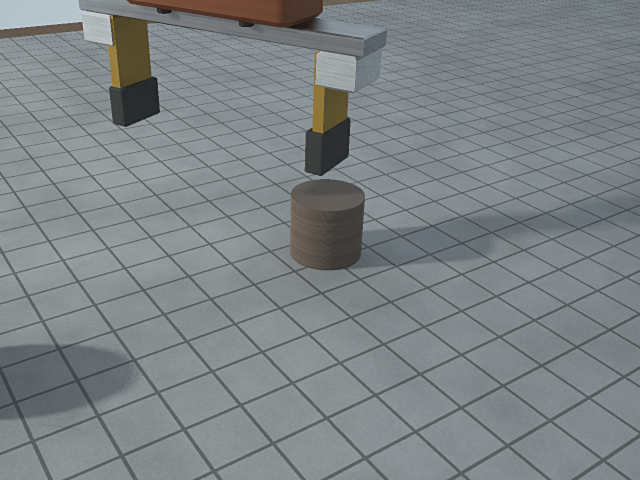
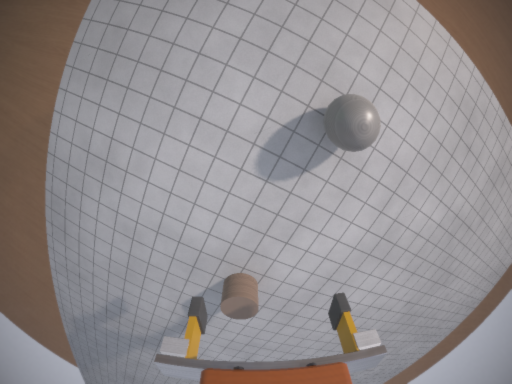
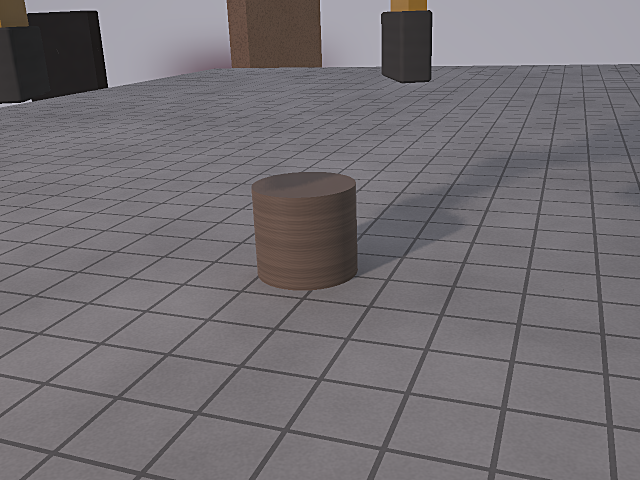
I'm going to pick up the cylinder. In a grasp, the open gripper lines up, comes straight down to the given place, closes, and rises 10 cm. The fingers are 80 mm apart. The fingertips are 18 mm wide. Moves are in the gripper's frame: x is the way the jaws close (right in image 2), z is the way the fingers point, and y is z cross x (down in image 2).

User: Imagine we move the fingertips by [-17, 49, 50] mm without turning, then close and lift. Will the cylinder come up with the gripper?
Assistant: Yes

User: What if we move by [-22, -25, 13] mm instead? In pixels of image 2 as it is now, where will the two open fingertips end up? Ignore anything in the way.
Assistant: [169, 262] and [298, 264]

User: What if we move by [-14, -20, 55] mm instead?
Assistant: [195, 234] and [299, 234]
